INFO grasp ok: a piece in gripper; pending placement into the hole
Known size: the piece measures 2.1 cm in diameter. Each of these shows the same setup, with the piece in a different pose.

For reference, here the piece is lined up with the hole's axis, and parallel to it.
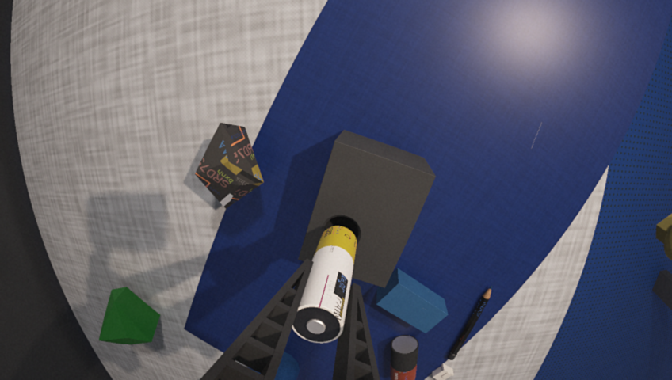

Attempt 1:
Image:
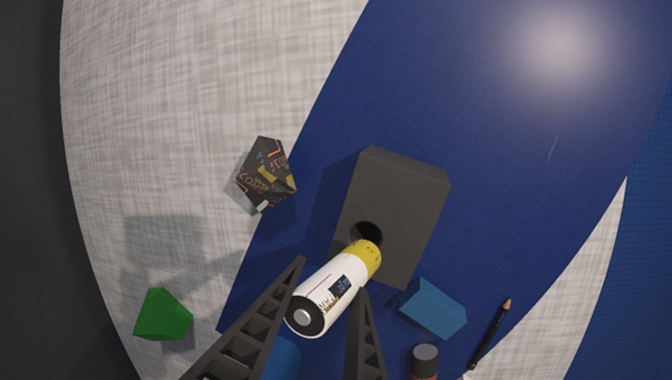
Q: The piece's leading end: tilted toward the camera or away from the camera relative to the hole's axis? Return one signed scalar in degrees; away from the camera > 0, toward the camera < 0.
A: 2
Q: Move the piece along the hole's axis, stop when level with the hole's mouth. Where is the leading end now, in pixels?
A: (371, 237)

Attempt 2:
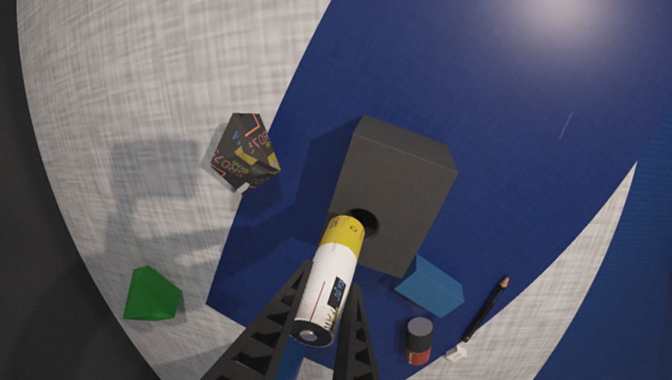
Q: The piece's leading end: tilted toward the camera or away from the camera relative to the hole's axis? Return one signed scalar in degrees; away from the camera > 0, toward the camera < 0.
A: -5
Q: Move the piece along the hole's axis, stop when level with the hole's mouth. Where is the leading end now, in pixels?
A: (349, 219)
